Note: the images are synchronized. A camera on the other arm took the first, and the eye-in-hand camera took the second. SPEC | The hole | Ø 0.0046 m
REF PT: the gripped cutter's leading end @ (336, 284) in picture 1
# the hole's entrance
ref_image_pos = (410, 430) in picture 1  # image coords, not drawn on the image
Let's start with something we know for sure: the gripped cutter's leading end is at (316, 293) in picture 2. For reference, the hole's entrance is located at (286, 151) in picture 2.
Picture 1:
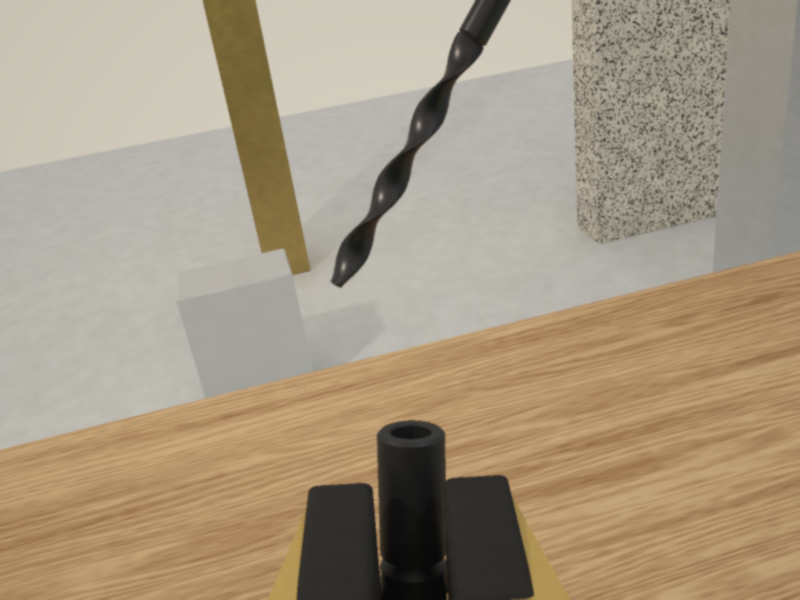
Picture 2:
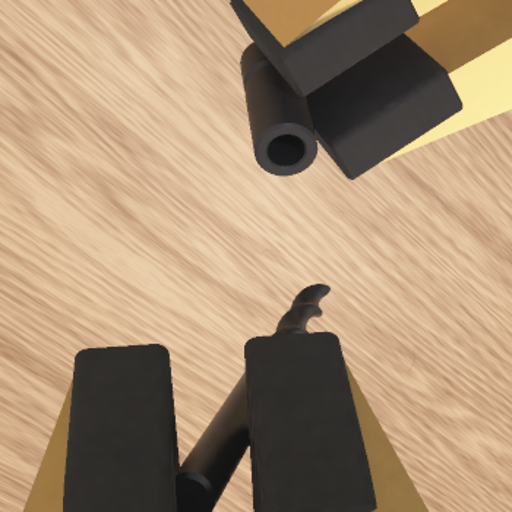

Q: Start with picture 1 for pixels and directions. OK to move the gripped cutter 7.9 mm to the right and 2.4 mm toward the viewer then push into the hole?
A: No. Swing the gripped cutter's rear end 31° to the left and 3° toward the viewer, pivoting on its leading end. Then make that move, and guide it straight in.
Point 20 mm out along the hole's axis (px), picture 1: (407, 255)
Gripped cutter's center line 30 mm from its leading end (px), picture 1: (470, 42)
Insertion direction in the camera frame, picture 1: [0.02, 0.98, 0.19]
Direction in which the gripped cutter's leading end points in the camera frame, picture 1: [-0.49, 0.87, 0.10]
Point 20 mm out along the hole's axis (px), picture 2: (307, 255)
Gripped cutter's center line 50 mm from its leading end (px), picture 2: (207, 469)
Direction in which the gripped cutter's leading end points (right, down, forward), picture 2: [0.28, -0.06, 0.96]
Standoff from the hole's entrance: 16.6 mm
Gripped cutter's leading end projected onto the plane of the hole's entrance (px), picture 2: (298, 205)
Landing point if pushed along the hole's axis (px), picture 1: (341, 425)
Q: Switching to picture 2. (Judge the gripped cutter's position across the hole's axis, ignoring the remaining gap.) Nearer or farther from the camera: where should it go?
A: nearer
